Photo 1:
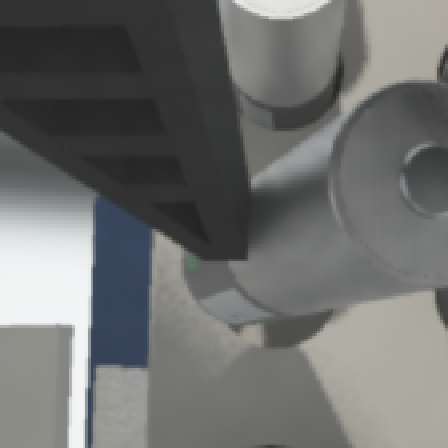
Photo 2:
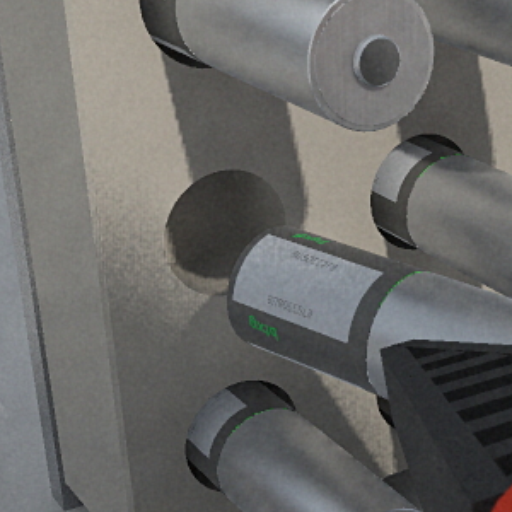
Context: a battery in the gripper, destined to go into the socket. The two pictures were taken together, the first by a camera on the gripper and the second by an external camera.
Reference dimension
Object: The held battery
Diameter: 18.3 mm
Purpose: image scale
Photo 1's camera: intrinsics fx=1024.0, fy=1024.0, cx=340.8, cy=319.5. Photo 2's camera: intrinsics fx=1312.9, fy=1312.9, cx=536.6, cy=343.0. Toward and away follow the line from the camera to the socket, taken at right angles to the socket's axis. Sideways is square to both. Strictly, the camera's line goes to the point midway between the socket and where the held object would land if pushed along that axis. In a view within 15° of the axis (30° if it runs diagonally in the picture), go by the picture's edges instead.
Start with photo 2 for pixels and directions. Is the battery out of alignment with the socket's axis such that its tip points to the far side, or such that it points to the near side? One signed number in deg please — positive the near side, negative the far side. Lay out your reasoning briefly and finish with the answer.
If it were straight, the battery would be seen about 34° from end-on
It's seen about 48° from end-on
Its back end leans 48 - 34 = 14° to the far side, so its tip points to the near side
Answer: 14
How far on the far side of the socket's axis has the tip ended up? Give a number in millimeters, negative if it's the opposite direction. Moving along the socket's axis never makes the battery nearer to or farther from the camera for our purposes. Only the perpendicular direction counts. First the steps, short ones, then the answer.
Tip at (272, 285), socket at (226, 233)
Gap along the axis ≈ 24.4 mm
Pushed straight in, it lands at (200, 237)
Its miss has a component of 19.9 px to the near side
Scale that way ≈ 5.52 px/mm
Offset = 19.9 / 5.52 = 3.6 mm
Answer: -3.6
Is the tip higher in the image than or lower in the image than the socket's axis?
lower
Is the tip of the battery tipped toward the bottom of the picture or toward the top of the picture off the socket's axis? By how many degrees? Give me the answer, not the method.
down, 11°
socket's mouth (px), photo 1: (276, 286)
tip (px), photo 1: (243, 263)
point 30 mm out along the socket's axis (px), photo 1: (274, 261)
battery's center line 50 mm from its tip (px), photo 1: (367, 209)
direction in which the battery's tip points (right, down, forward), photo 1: [-0.34, 0.06, 0.94]
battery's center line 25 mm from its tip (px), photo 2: (402, 333)
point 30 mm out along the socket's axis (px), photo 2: (318, 293)
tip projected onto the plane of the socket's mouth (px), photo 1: (249, 283)
